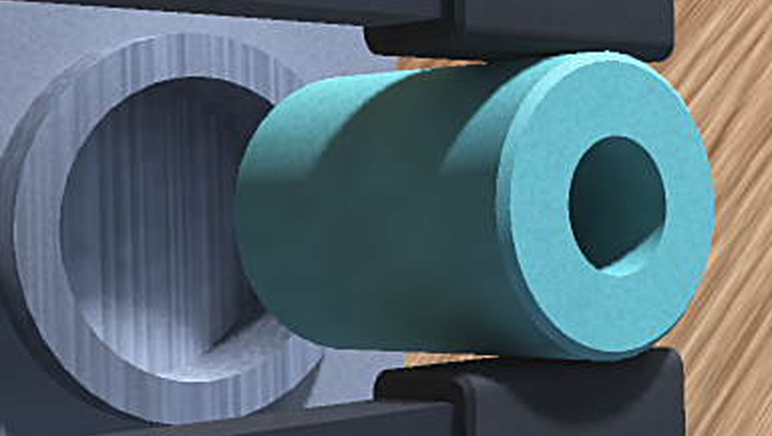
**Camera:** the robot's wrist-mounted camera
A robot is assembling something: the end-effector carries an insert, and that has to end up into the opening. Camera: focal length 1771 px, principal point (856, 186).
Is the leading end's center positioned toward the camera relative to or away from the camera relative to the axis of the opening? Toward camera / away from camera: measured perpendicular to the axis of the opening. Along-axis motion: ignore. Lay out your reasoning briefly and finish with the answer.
Leading end at (352, 213), opening at (204, 228)
Gap along the axis ≈ 18.9 mm
Pushed straight in, it lands at (213, 217)
Its miss has a component of 9.2 px away from the camera
Scale that way ≈ 10.18 px/mm
Offset = 9.2 / 10.18 = 0.9 mm
Final answer: away
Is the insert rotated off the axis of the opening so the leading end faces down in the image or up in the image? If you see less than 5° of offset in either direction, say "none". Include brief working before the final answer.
Leading end at (352, 213)
20 mm back along its center line: (524, 208)
If it were straight, that would be at (525, 207)
The difference has a component of 0.5 px down in the image
At about 13.47 px/mm, that's 0.5 / 13.47 = 0.0 mm
Its back end leans asin(0.0 / 20) = 0° that way
Final answer: none
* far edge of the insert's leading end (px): (457, 210)
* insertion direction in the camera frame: [-0.81, 0.03, 0.59]
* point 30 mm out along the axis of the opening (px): (435, 222)
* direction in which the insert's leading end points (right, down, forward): [-0.81, 0.03, 0.59]
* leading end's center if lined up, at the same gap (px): (343, 225)
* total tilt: 0°
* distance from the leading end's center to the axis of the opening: 1.3 mm
